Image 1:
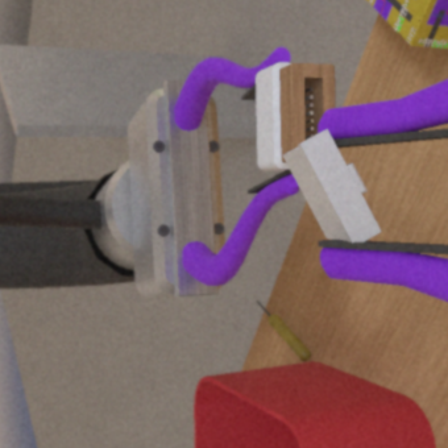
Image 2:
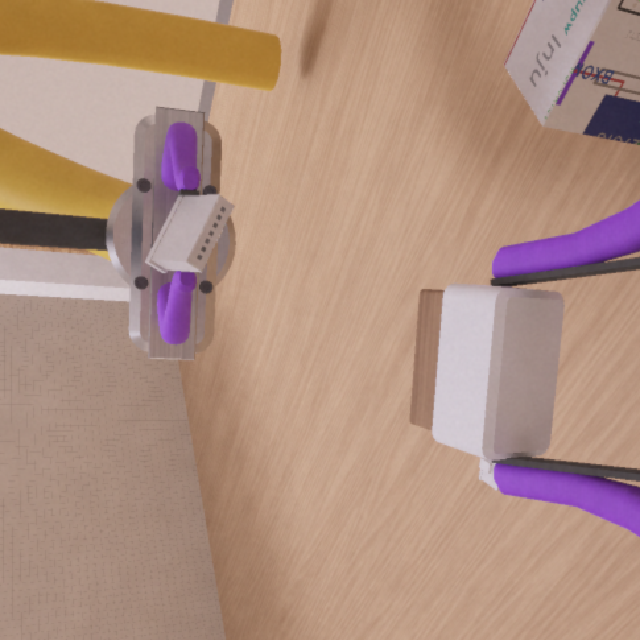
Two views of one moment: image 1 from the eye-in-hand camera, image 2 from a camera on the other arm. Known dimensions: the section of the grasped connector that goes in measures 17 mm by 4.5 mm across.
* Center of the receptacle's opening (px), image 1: [314, 112]
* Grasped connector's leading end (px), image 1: [315, 191]
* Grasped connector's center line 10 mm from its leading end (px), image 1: [329, 189]
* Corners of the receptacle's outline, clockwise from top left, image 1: [304, 77], [322, 77], [324, 147], [305, 147]
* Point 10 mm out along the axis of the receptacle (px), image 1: [330, 108]
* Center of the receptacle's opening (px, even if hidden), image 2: [439, 357]
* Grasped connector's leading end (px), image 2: [211, 233]
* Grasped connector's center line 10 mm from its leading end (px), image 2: [188, 233]
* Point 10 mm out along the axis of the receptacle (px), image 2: [409, 350]
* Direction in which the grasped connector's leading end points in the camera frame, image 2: [0.70, 0.14, -0.70]
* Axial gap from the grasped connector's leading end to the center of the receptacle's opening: 55.0 mm
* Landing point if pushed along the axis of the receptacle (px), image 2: [337, 235]
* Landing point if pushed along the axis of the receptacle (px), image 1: [227, 193]
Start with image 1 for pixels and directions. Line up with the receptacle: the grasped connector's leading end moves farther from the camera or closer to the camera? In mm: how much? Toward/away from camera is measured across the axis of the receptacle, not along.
26.1 mm farther
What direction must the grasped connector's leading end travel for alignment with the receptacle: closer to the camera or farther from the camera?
Farther
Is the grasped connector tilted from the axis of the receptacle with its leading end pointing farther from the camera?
Yes
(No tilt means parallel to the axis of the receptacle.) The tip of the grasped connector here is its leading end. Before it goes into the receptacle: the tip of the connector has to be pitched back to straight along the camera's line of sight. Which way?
Toward the lens
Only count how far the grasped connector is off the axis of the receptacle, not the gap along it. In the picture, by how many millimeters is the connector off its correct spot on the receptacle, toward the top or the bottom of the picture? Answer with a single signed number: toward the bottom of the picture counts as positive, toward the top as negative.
+16.3 mm
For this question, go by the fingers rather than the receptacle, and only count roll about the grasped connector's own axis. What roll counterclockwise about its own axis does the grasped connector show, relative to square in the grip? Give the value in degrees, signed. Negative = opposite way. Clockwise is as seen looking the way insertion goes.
27
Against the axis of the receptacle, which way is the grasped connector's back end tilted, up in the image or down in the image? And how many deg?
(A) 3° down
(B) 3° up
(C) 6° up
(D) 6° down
B
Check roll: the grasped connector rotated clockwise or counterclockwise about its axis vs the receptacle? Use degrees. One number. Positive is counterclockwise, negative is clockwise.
27
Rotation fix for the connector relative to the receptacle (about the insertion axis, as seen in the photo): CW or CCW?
CW
